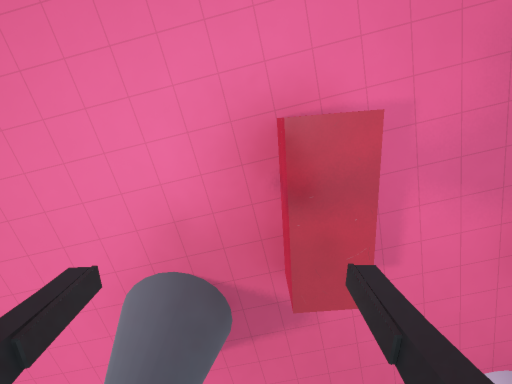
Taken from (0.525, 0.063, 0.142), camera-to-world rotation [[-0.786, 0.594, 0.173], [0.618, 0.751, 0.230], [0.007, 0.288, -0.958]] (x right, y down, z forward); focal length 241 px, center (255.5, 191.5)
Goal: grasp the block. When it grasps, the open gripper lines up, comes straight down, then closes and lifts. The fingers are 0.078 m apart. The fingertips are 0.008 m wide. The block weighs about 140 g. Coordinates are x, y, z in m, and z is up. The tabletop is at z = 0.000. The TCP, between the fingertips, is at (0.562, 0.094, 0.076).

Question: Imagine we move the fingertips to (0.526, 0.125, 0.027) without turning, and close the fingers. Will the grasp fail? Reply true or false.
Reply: false

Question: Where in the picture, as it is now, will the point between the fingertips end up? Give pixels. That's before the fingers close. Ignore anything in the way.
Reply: (327, 218)

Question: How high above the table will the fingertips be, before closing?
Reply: 0.027 m

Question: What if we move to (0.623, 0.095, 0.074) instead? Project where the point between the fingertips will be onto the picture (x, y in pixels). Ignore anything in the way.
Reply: (99, 359)
